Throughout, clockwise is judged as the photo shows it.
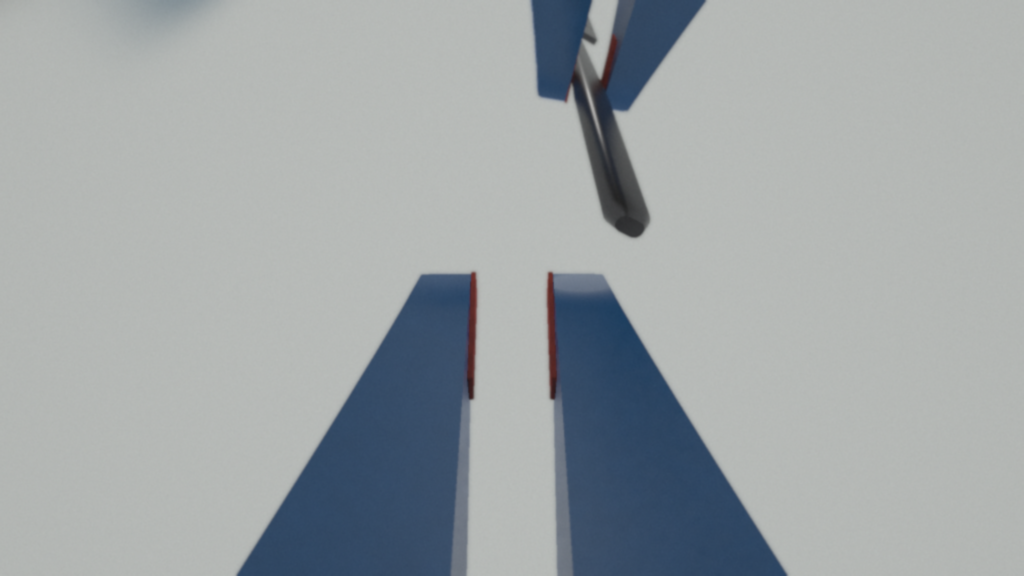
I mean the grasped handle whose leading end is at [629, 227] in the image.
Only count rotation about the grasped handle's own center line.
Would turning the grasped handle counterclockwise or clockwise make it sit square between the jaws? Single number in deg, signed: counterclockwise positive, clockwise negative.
19
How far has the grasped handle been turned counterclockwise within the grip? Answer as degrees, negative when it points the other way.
-19
